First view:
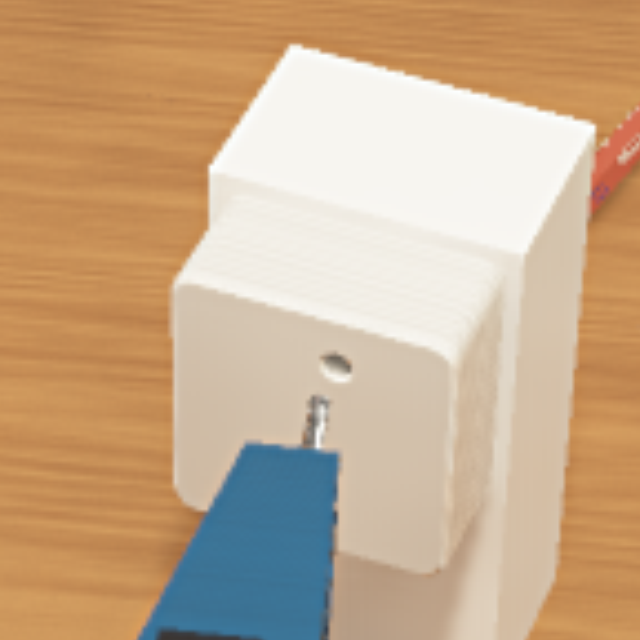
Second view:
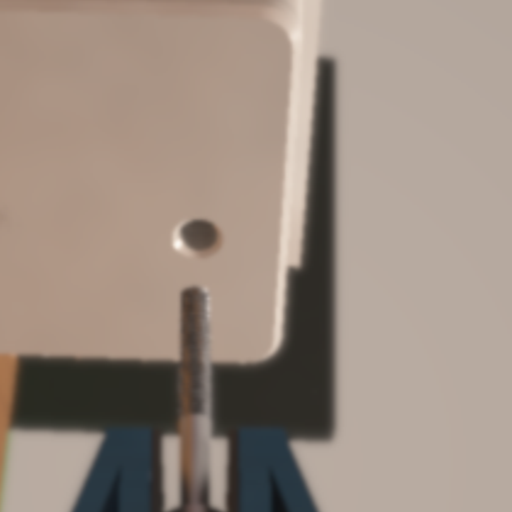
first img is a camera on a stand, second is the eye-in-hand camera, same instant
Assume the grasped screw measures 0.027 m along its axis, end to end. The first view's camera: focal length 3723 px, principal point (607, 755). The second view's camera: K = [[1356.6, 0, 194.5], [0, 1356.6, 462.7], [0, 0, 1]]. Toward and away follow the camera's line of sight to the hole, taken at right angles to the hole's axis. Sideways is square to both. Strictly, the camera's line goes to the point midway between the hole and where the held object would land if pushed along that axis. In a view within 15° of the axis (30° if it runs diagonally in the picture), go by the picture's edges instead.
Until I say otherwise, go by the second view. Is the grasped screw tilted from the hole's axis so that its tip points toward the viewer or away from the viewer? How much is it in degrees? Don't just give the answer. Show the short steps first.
If it were straight, the grasped screw would be seen about 41° from end-on
It's seen about 55° from end-on
Its back end leans 55 - 41 = 14° away from the viewer, so its tip points toward the viewer
Final answer: Toward, 14°
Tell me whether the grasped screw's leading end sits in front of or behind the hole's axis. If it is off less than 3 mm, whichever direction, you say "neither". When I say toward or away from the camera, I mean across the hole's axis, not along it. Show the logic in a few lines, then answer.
The second view: tip at (195, 293), hole at (198, 238)
The first view: tip at (320, 402), hole at (336, 367)
Let g be the gap along the axis, d the offset away from the second view's camera, and s the offset to the right in the second view
s ≈ 0.1 mm
In the second view it looks 5.3 mm out along the axis: 0.63 g + 0.78 d = 5.3
In the first view it looks 5.3 mm out along the axis: 0.71 g - 0.23 d - 0.67 s = 5.3
Solving: g = 7.7 mm, d = 0.5 mm
Final answer: neither
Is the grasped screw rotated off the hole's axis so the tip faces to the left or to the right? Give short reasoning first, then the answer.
Tip at (195, 293)
20 mm back along its center line: (195, 476)
If it were straight, that would be at (184, 444)
The difference has a component of 13.3 px to the right
At about 11.22 px/mm, that's 13.3 / 11.22 = 1.2 mm
Its back end leans asin(1.2 / 20) = 3° that way, so its tip points to the left
Final answer: Left
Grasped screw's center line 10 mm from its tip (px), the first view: (311, 447)
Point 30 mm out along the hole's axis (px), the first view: (256, 501)
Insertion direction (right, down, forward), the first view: [0.31, -0.68, 0.67]
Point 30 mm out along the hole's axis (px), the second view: (182, 459)
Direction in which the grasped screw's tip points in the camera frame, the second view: [0.00, -0.89, 0.46]
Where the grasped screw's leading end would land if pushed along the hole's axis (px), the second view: (198, 243)
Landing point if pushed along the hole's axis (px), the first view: (340, 368)
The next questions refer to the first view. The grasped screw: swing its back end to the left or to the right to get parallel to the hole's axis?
Left
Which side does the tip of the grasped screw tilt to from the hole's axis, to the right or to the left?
Left
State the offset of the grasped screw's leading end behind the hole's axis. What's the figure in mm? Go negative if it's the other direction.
-0.3
